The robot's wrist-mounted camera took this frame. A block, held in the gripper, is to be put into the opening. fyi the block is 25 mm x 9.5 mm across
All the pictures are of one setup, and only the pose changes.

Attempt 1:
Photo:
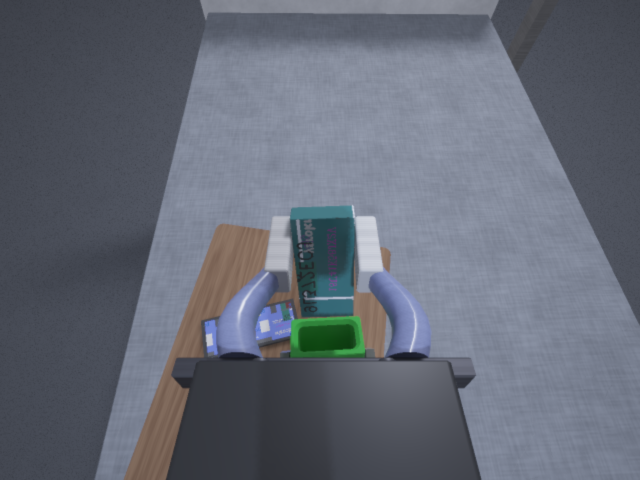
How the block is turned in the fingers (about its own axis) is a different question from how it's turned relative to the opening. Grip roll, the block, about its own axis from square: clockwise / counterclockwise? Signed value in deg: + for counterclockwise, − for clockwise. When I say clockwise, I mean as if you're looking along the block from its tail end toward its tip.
0
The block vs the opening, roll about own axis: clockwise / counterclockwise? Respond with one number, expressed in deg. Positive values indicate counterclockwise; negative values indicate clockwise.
-3
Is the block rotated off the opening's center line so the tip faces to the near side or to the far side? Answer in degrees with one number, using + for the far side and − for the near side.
-7
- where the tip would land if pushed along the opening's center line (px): (327, 334)
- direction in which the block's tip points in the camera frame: [0.04, 0.81, 0.59]

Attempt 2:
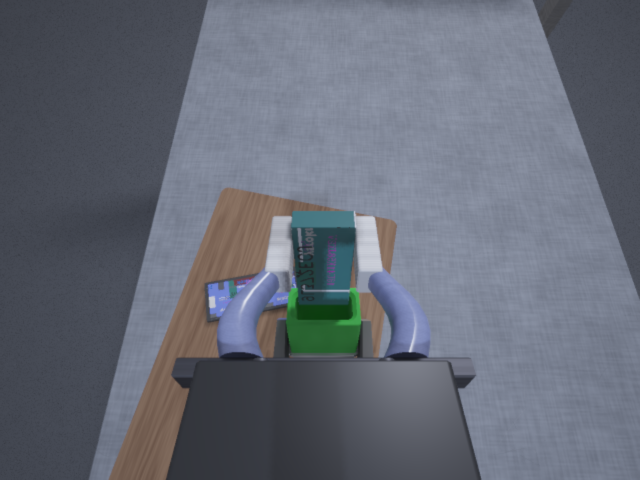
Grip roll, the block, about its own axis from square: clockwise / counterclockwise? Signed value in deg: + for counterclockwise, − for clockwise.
0
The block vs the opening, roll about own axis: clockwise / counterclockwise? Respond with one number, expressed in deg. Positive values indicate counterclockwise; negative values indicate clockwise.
0
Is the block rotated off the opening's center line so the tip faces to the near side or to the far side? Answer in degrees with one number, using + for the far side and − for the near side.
0
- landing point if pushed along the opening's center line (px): (323, 305)
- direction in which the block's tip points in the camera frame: [0.00, 0.67, 0.75]

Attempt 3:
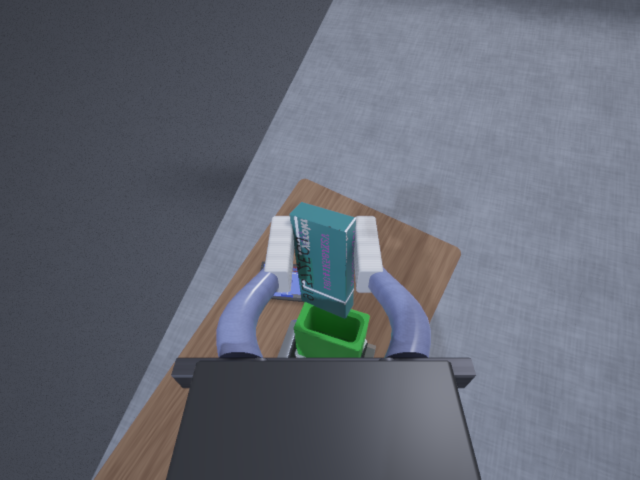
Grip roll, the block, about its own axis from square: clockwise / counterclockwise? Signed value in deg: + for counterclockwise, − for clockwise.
-28
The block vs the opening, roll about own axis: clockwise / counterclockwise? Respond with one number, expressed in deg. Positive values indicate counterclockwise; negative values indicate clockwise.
-9
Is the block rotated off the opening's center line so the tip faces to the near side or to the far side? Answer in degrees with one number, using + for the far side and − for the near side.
-6
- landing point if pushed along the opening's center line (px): (327, 325)
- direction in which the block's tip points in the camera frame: [0.04, 0.73, 0.68]

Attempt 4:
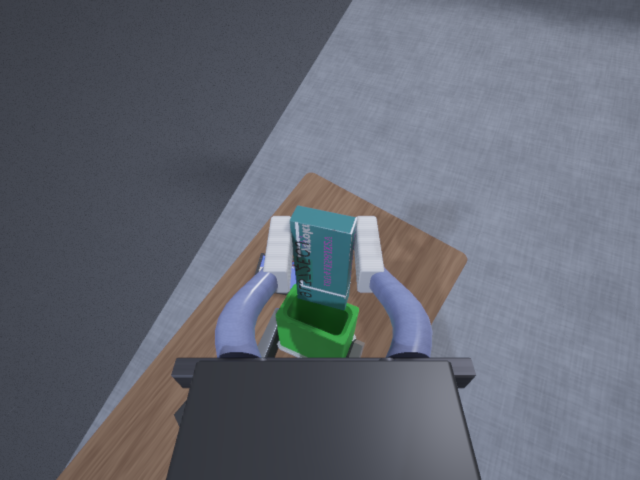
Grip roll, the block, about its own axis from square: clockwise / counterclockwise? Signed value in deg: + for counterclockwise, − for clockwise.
-17
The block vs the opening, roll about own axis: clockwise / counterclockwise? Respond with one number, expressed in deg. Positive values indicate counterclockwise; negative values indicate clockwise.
7
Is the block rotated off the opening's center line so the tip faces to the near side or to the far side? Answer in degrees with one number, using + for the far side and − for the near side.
-1
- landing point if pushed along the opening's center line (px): (323, 303)
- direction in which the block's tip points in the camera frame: [0.00, 0.67, 0.75]

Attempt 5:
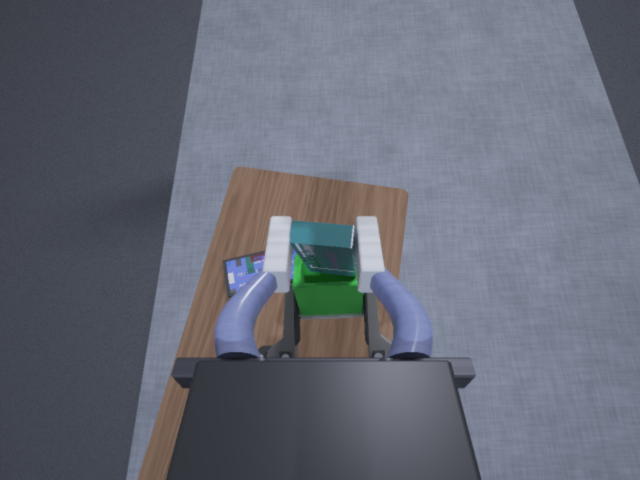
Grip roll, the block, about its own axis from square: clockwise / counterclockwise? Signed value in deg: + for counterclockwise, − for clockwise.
-7
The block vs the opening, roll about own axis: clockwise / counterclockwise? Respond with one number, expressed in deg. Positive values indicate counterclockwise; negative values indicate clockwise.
-10
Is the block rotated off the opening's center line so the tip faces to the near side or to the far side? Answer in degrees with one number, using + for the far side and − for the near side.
21
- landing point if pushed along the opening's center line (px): (333, 269)
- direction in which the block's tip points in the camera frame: [0.11, 0.28, 0.95]

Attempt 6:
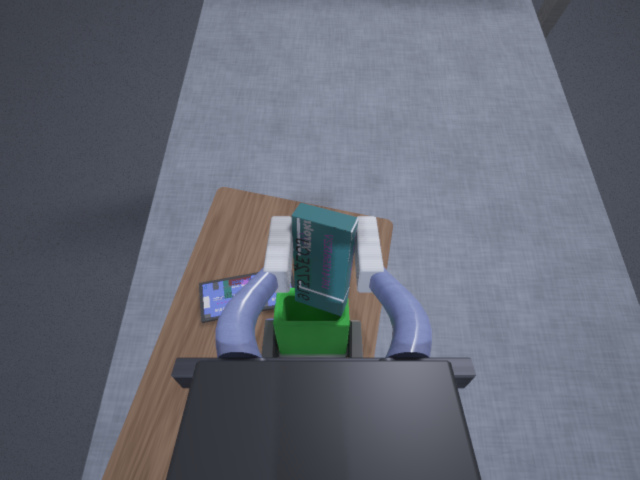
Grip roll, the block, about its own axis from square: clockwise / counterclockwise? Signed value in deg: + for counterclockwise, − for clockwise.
-21
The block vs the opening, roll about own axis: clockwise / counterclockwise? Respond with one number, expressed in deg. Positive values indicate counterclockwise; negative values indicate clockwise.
-21
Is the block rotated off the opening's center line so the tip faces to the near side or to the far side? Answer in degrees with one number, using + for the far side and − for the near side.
-4
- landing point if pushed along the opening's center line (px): (321, 307)
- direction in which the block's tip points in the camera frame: [-0.03, 0.72, 0.70]
